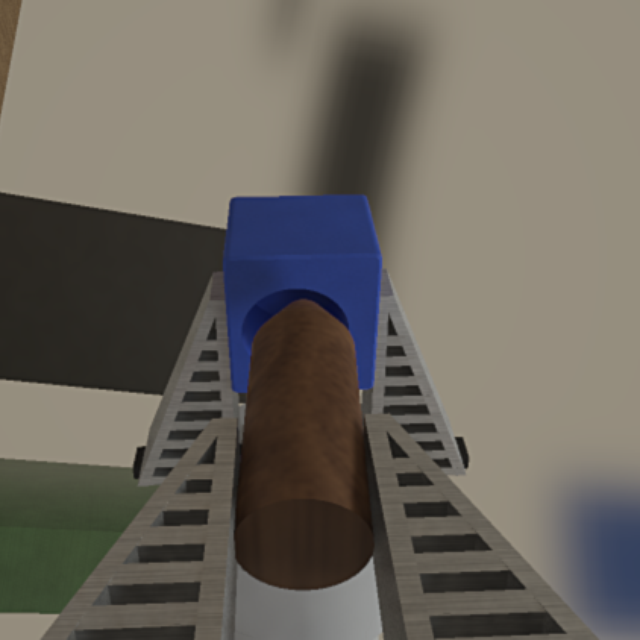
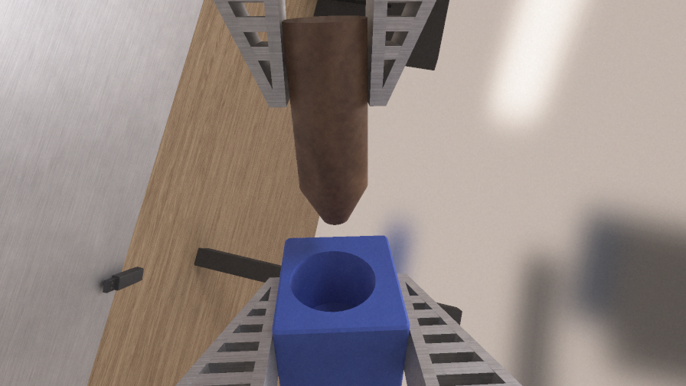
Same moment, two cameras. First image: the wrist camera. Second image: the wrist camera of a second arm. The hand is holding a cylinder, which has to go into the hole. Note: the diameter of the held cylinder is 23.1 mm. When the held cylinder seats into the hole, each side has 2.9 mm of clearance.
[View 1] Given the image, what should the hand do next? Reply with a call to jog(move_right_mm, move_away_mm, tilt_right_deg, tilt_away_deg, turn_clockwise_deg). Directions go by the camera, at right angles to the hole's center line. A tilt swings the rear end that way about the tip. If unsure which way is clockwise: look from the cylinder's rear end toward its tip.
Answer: jog(-2.2, 15.8, 2, 0, 0)
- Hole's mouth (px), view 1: (295, 333)
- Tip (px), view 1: (303, 315)
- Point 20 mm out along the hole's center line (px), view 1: (297, 383)
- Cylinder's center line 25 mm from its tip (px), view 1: (303, 386)
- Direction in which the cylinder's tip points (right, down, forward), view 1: [0.00, -0.52, 0.86]
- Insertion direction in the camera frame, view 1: [-0.04, -0.52, 0.85]
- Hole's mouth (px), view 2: (332, 278)
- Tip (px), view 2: (335, 217)
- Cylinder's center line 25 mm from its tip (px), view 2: (331, 152)
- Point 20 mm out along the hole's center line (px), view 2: (332, 229)
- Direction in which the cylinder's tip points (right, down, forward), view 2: [0.04, 0.87, 0.50]
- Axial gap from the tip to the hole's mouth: 14 mm
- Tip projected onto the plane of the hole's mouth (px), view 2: (335, 248)
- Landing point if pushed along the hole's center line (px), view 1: (301, 283)
